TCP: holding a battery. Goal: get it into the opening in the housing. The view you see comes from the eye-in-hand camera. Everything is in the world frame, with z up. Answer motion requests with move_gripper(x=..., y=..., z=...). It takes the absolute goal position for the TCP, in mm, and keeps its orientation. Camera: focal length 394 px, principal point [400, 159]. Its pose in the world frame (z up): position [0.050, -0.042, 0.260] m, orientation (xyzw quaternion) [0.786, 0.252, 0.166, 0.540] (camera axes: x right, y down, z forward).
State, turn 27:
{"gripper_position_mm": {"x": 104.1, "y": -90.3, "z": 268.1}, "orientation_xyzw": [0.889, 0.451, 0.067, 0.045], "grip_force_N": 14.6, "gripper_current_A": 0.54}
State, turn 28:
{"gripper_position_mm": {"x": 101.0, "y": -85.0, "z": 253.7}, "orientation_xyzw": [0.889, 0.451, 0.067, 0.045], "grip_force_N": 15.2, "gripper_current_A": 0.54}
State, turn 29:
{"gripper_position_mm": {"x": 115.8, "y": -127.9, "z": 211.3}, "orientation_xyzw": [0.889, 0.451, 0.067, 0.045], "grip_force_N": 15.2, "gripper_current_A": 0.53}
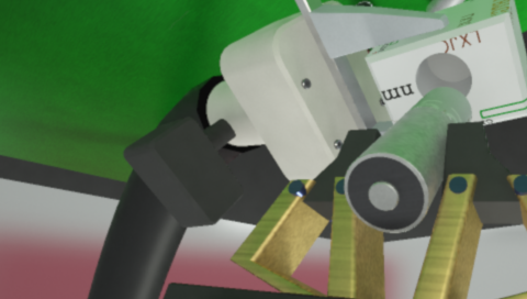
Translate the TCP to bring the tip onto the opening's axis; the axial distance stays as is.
move_gripper(x=109.6, y=-124.1, z=206.0)
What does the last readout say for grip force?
15.2 N
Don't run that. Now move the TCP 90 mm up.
move_gripper(x=115.8, y=-127.9, z=301.3)
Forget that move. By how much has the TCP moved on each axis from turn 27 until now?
{"x": 11.7, "y": -37.6, "z": -56.8}
